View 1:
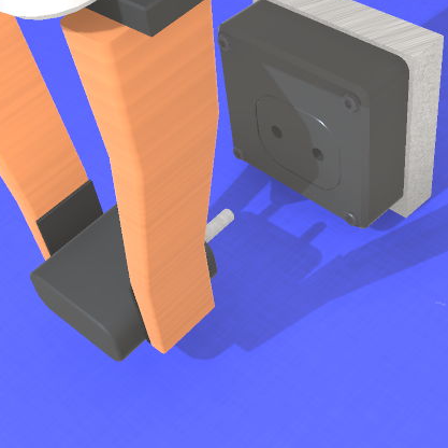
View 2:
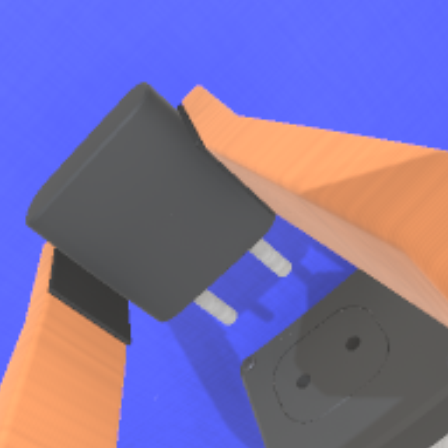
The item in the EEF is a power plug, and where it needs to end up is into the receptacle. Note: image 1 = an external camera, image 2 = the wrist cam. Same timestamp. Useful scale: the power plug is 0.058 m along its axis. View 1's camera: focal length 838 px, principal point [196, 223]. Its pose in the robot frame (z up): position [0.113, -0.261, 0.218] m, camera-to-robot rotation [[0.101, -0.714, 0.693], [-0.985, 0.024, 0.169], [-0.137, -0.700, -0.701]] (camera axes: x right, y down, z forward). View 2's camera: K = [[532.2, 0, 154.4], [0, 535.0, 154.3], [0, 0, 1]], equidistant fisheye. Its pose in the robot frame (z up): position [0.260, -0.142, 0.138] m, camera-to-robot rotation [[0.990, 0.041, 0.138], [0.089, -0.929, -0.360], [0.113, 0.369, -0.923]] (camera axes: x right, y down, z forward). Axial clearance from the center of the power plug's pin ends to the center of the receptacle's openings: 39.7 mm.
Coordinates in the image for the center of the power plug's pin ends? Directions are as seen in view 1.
[208, 200]
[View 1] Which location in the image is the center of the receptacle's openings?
[297, 143]
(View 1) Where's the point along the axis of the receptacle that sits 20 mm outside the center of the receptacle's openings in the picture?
[255, 173]
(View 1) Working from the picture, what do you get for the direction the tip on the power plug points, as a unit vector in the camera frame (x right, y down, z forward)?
[0.69, -0.60, 0.41]
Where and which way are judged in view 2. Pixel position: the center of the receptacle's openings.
[328, 362]
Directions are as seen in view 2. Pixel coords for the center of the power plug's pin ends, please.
[258, 295]
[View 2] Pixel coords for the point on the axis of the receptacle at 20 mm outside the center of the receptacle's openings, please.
[293, 332]
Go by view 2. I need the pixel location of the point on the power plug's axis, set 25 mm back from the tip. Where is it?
[191, 241]
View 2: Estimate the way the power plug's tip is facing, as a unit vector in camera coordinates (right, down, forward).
[0.72, 0.62, 0.30]
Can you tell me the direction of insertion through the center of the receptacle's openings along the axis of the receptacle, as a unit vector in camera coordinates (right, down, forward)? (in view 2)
[0.68, 0.65, 0.34]
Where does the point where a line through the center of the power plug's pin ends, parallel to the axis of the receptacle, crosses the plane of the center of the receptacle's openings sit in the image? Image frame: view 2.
[334, 361]
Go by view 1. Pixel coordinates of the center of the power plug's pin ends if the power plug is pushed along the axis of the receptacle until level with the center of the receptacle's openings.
[292, 138]
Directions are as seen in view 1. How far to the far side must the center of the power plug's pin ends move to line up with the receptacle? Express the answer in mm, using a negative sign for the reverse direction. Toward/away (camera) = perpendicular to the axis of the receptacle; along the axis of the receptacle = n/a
-0.3
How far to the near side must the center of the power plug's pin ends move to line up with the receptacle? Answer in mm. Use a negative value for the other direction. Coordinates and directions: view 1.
0.3
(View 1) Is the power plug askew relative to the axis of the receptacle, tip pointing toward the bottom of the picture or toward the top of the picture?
Up
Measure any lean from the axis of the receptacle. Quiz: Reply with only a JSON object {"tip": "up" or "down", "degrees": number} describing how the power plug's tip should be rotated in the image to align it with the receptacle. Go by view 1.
{"tip": "down", "degrees": 3.6}
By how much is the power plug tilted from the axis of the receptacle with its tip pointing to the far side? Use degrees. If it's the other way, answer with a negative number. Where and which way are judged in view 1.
0.5
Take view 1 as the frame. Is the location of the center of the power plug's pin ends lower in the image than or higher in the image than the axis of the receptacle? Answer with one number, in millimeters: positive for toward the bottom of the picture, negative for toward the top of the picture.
-2.1
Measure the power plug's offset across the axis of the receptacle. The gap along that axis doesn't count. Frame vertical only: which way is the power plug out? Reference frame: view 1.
Toward the top
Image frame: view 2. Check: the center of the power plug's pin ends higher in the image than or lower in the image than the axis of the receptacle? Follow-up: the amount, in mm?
Higher, 1.4 mm
